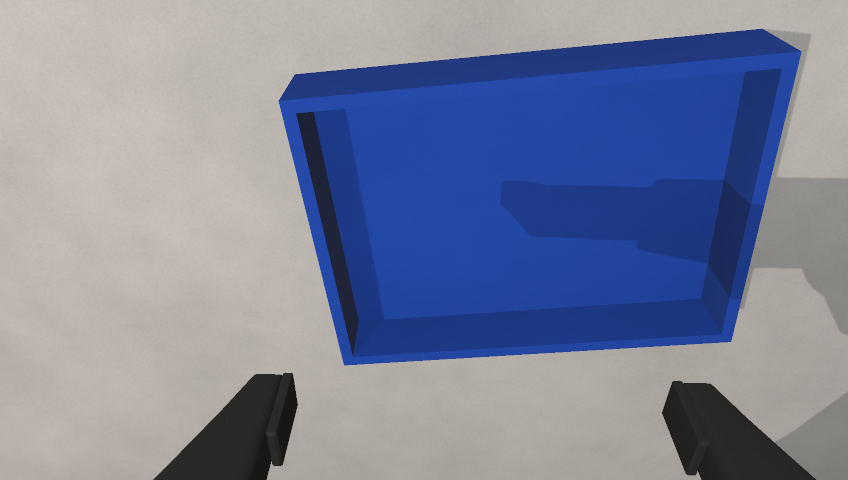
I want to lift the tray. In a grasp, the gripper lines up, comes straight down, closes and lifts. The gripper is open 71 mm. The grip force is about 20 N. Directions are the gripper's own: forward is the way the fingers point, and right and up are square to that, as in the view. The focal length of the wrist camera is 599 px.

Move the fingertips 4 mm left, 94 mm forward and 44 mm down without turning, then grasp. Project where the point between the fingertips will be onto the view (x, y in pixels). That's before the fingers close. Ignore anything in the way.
[447, 278]

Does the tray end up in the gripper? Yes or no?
No

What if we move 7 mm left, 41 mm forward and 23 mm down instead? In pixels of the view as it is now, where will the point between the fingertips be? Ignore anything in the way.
[442, 332]

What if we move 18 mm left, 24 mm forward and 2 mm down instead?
[394, 314]

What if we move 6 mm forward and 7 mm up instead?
[480, 343]

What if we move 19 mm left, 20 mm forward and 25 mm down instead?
[389, 396]

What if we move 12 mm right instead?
[541, 393]

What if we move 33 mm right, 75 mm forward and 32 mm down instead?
[562, 286]

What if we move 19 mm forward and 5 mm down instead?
[474, 341]

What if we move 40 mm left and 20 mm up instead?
[256, 305]
